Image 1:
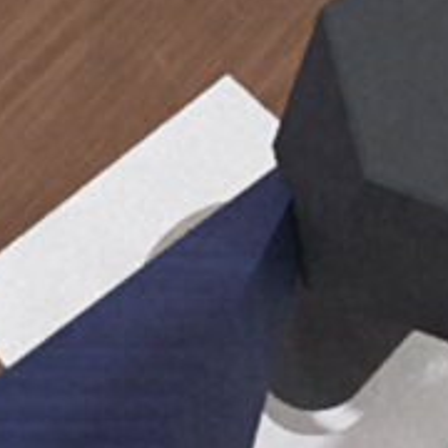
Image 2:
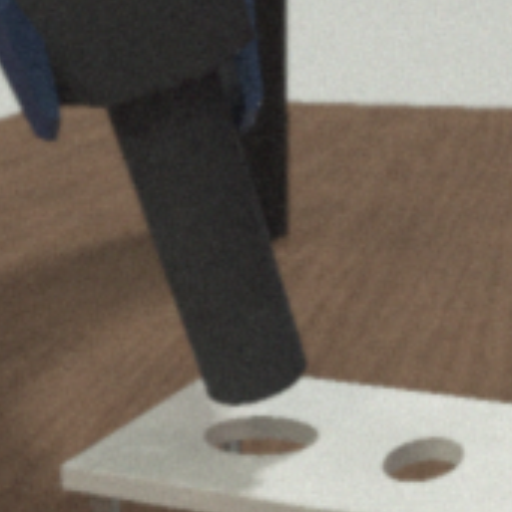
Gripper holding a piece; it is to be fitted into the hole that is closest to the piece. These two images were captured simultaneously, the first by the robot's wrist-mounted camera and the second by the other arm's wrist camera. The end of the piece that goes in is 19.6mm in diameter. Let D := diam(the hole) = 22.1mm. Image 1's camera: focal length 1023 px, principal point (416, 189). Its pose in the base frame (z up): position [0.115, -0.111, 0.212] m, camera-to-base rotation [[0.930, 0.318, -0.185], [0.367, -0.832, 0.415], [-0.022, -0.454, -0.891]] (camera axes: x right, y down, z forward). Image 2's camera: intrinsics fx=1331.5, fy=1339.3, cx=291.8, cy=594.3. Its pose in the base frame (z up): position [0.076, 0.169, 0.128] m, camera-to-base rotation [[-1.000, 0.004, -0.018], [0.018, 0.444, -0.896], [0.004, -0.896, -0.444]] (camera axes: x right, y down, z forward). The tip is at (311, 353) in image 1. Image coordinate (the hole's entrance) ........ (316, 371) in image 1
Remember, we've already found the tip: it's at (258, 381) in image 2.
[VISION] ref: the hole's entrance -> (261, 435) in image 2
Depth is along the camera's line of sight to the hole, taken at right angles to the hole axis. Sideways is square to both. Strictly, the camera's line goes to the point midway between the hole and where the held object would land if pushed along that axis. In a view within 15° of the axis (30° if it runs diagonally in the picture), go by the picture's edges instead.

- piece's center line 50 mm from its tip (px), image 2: (169, 114)
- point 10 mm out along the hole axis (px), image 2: (260, 383)
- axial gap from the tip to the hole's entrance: 10.4 mm
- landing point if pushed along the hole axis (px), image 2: (259, 435)
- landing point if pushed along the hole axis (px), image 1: (318, 372)

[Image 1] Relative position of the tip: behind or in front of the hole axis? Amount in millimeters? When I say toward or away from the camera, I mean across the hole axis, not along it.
in front, 0.2 mm

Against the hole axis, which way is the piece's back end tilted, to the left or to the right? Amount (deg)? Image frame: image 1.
right, 17°

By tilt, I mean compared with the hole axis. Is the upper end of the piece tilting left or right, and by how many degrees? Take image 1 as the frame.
Right, 17 degrees
